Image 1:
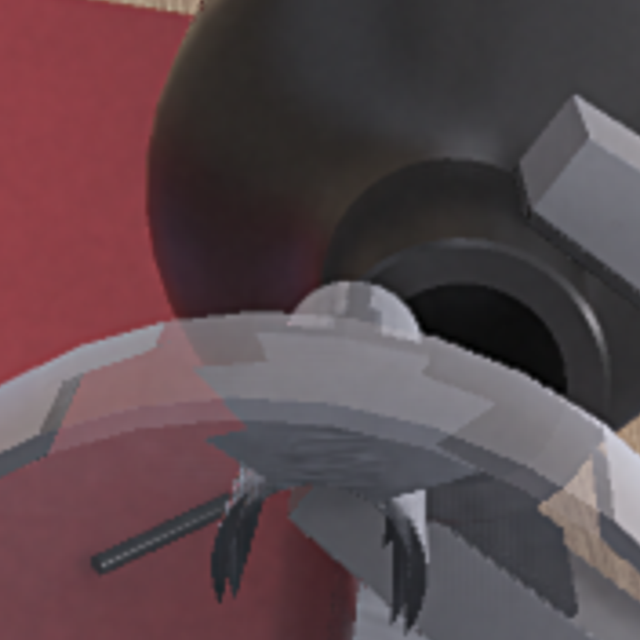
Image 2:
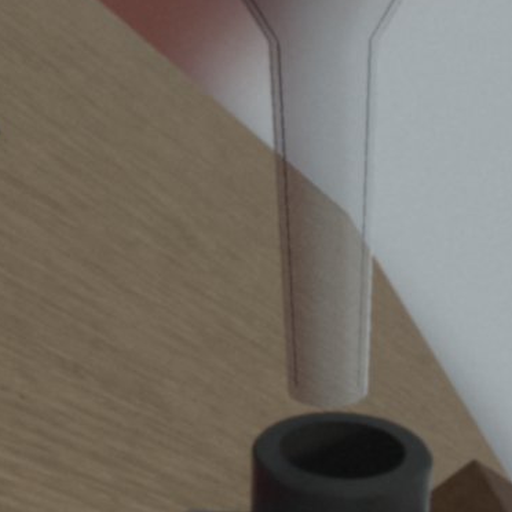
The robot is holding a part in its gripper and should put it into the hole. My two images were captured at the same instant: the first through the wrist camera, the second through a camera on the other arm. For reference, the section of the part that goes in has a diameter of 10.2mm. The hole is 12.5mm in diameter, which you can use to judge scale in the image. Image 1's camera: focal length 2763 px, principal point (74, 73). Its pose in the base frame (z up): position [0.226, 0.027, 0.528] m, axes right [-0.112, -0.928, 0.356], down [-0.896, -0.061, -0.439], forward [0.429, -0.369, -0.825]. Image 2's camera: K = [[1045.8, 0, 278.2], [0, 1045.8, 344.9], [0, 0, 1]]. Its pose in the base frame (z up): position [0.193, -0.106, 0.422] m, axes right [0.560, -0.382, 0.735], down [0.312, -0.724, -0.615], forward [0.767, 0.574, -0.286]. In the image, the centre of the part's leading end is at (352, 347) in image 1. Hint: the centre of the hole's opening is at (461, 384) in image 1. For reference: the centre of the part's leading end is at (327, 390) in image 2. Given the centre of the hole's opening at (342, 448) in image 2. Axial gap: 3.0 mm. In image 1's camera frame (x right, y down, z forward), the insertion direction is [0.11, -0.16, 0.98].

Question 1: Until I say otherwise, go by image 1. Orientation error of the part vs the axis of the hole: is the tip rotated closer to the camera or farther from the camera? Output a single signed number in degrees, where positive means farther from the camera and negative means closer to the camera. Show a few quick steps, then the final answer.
If it were straight, the part would be seen about 15° from end-on
It's seen about 18° from end-on
Its rear end leans 18 - 15 = 3° farther from the camera, so its tip points closer to the camera
Answer: -3

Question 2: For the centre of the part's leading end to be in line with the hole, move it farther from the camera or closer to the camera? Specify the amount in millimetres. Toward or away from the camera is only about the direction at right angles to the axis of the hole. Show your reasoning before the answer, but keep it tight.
Image 1: tip at (352, 347), hole at (461, 384)
Image 2: tip at (327, 390), hole at (342, 448)
Let g be the gap along the axis, d the offset away from image 1's camera, and s the offset to the right in image 1
s ≈ -6.4 mm
In image 1 it looks -2.8 mm out along the axis: 0.27 g + 0.96 d + 0.07 s = -2.8
In image 2 it looks 5.8 mm out along the axis: 0.89 g - 0.31 d - 0.33 s = 5.8
Solving: g = 3.0 mm, d = -3.3 mm
Answer: farther, 3.3 mm
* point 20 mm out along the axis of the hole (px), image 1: (473, 487)
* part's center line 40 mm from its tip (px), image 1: (312, 613)
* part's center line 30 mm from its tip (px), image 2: (324, 95)
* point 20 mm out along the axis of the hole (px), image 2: (354, 252)
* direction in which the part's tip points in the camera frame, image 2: [0.03, 0.93, 0.36]
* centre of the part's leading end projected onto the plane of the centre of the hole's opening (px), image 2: (326, 417)
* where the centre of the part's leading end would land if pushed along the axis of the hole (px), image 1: (353, 334)

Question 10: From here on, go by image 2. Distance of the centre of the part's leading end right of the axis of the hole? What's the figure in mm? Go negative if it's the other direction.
-1.8

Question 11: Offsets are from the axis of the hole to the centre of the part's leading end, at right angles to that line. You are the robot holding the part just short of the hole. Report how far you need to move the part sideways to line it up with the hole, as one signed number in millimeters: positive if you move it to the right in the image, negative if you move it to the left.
+1.8 mm

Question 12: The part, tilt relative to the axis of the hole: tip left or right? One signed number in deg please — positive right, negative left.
3

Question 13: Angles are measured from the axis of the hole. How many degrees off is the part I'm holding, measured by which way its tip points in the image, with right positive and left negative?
3°
